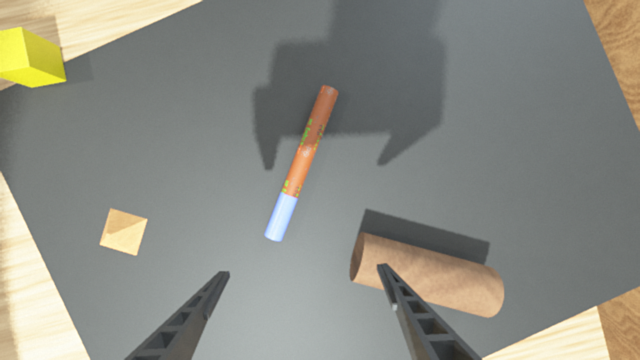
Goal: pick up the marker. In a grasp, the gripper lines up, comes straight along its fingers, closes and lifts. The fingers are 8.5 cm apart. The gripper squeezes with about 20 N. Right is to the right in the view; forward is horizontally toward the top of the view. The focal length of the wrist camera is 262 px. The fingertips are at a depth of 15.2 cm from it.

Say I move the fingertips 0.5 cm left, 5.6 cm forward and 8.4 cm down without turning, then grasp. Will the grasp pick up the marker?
Yes.

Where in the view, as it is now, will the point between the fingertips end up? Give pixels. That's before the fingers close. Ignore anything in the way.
[302, 174]

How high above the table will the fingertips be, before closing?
0.5 cm
